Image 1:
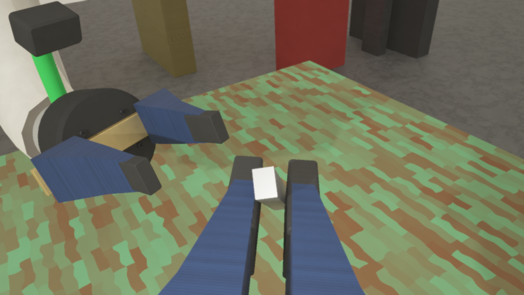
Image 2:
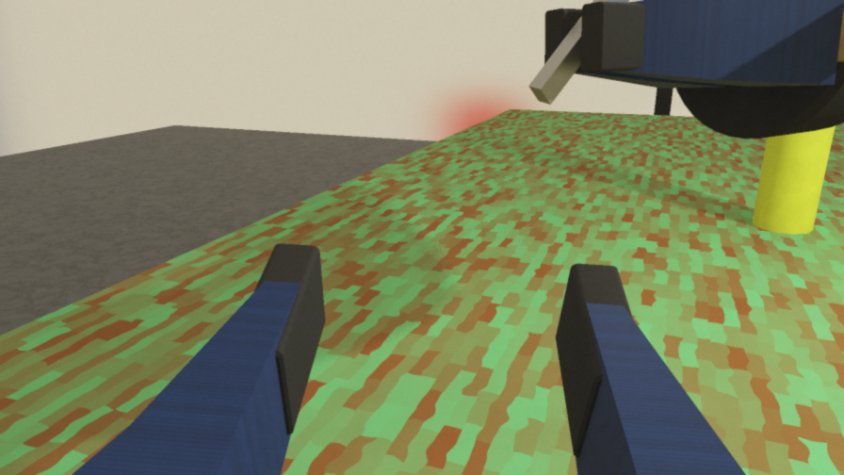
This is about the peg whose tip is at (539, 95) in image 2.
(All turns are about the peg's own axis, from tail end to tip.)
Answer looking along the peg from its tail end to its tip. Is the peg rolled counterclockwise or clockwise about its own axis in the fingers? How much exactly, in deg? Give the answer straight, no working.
11 deg counterclockwise
